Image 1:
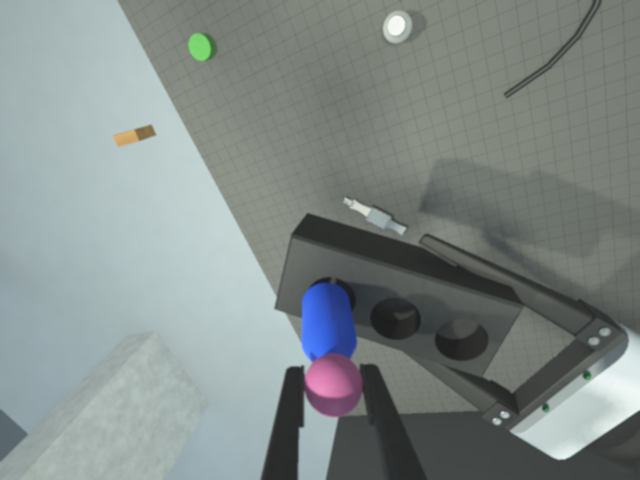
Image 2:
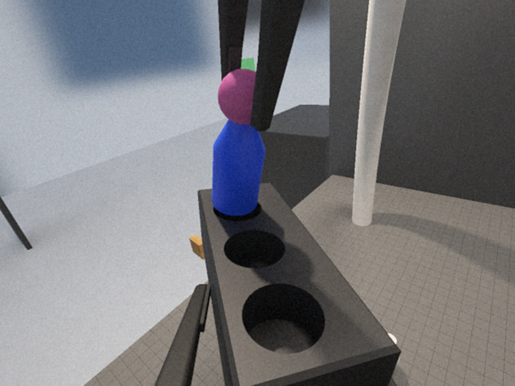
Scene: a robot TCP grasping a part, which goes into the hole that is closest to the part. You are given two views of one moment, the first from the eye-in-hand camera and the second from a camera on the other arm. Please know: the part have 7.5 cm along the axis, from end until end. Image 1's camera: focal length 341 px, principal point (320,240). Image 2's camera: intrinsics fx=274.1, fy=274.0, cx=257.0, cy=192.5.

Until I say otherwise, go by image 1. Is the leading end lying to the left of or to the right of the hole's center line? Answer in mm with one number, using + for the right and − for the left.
-2
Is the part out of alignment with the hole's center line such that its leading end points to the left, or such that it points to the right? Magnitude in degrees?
Left, 13 degrees
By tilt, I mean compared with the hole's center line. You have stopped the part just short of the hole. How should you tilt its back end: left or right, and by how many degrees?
Left, 13°
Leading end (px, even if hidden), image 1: (325,302)
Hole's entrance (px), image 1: (331,298)
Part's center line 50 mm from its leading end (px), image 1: (331,362)
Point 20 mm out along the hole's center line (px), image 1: (325,318)
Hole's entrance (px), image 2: (237,208)
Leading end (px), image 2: (234,200)
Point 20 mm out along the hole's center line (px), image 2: (237,177)
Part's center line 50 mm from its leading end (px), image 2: (241,123)
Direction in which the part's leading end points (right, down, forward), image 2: [-0.12, 0.78, 0.61]
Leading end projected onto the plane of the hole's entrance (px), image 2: (234,206)
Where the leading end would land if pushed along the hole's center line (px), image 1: (326,299)
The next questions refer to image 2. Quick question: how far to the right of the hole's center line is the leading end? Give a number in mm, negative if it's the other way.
-2
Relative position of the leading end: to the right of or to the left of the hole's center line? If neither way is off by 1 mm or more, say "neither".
Left
